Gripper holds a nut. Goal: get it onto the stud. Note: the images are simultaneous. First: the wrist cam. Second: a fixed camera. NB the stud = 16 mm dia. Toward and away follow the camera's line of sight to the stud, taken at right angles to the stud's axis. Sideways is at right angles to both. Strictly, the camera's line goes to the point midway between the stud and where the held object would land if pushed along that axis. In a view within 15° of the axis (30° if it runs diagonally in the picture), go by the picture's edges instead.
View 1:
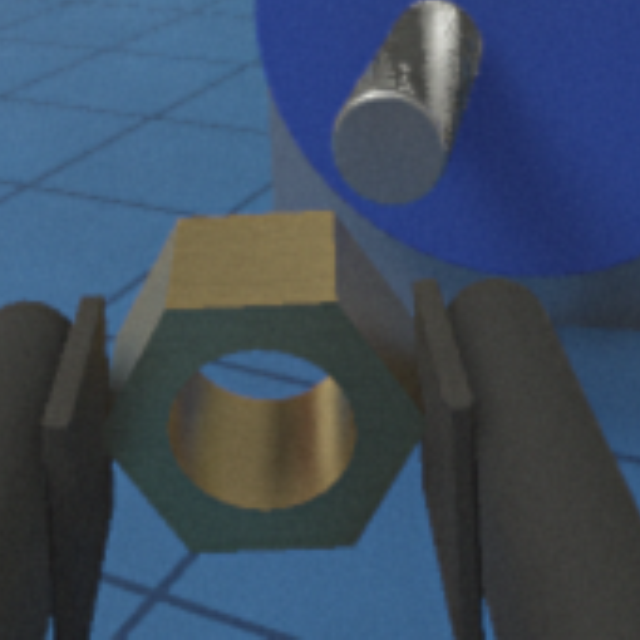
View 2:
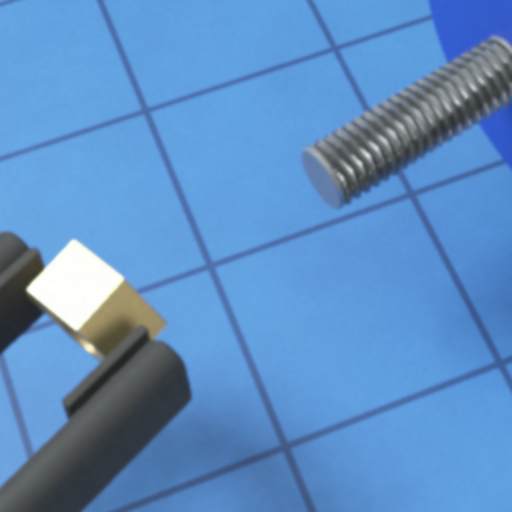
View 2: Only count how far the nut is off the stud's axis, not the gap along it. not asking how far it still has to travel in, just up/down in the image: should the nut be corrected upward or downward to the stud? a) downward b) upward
a

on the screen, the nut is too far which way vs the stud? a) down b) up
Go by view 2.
b

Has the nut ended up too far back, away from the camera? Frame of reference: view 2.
Yes

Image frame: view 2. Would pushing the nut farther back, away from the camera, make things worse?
Yes

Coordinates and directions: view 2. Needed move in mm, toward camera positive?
3.3 mm

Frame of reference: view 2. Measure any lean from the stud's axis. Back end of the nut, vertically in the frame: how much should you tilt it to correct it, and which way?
17°, up
